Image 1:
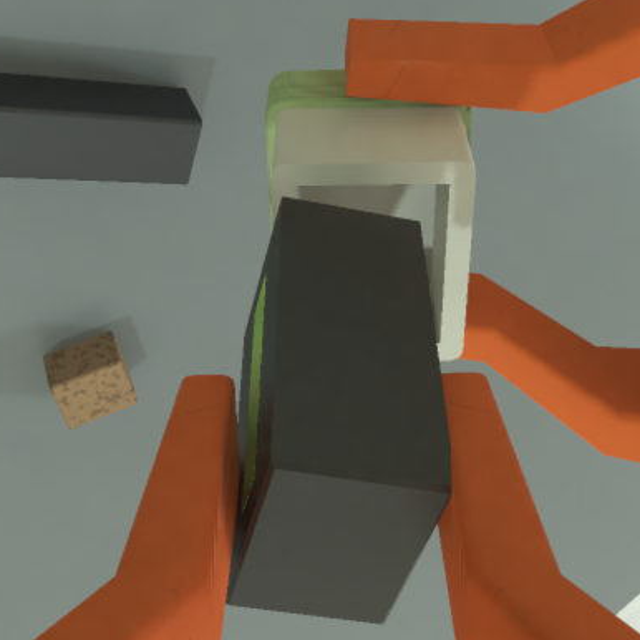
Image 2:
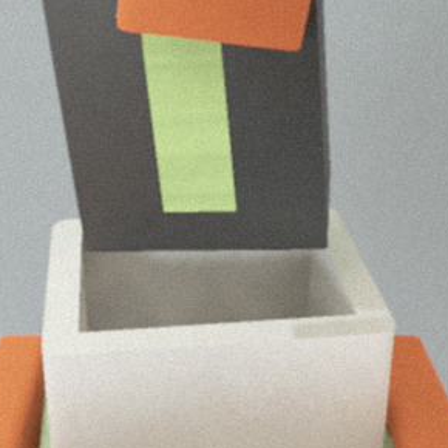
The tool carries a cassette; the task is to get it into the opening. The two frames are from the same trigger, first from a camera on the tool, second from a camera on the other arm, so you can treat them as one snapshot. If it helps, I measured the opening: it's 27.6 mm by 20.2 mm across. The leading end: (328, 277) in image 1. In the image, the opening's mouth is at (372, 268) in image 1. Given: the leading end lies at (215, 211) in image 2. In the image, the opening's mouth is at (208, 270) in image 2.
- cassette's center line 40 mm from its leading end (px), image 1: (332, 548)
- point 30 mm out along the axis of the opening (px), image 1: (383, 430)
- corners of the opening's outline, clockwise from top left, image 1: (296, 185), (449, 183), (440, 343), (302, 344)
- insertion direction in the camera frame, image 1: [0.01, -0.52, 0.86]
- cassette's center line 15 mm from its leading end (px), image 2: (202, 86)
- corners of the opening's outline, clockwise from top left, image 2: (81, 232), (312, 219), (357, 314), (77, 333)
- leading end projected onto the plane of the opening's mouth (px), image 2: (215, 241)
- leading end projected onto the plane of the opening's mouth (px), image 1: (327, 260)

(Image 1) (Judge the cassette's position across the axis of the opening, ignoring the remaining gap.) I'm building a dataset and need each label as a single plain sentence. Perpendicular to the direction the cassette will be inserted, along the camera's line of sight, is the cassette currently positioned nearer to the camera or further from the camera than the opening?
It is positioned nearer to the camera.

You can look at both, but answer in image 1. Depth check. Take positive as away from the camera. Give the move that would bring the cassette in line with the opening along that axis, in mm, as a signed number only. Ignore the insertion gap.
+1.7

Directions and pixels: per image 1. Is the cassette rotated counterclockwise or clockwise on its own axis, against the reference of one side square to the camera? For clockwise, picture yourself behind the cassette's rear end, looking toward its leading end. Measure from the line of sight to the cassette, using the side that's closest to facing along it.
clockwise

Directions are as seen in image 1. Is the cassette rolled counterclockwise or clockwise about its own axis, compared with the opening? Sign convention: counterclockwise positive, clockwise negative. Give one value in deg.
-14

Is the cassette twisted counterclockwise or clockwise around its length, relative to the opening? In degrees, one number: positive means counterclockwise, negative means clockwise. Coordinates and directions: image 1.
-14

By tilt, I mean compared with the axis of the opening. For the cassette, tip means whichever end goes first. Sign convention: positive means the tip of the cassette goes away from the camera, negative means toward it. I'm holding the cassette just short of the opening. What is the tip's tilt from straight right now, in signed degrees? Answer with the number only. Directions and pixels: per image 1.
-5

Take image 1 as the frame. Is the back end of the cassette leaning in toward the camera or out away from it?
away

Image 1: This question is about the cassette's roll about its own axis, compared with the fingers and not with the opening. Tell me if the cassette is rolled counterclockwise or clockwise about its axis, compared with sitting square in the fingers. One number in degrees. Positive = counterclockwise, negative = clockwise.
-14
